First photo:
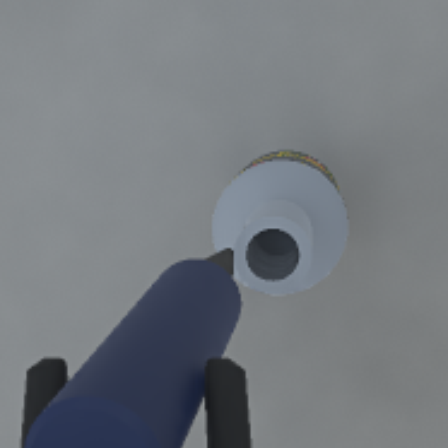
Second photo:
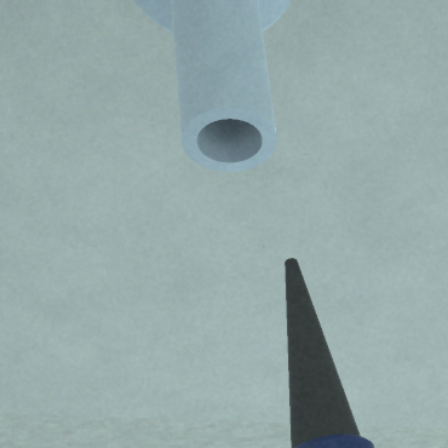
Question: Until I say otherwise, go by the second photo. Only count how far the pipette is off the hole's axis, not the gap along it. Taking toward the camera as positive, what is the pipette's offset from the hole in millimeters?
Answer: -3.5 mm

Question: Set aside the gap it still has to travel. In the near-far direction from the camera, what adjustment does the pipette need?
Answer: Move it nearer the camera.

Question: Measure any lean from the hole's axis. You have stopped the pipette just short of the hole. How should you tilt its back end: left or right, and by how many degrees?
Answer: Left, 2°

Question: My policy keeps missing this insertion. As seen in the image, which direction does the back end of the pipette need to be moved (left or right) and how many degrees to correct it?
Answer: Left, 2 degrees

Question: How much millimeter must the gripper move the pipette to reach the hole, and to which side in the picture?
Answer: 8.6 mm to the left

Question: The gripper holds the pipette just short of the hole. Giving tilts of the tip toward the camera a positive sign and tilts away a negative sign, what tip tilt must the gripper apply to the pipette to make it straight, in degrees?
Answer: +4°
